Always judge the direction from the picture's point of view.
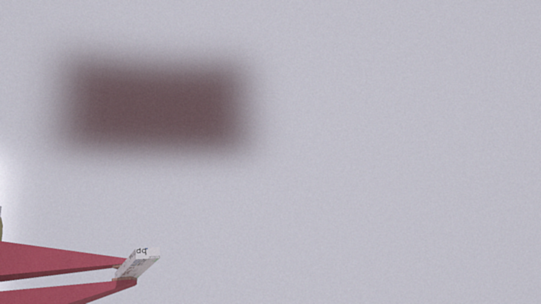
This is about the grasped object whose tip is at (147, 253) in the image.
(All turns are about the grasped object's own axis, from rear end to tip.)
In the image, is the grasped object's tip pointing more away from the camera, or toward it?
Toward

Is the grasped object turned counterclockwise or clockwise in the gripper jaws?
Counterclockwise
